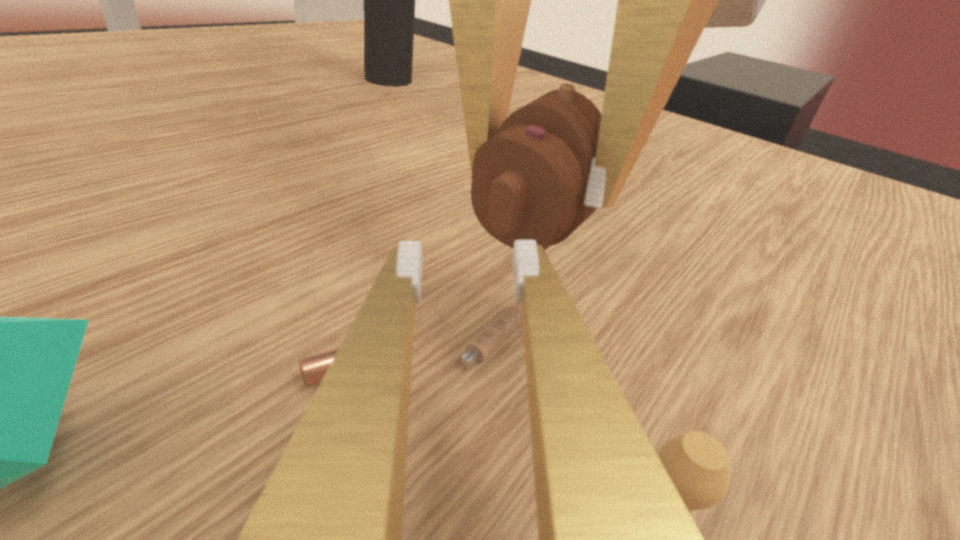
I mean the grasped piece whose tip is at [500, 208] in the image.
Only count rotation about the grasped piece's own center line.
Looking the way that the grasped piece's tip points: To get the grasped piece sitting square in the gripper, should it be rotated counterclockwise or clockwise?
clockwise

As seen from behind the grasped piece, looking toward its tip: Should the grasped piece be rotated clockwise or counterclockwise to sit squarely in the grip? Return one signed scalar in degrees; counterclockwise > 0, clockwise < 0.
-14

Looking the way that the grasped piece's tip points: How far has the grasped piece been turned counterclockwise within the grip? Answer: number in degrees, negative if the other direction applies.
14
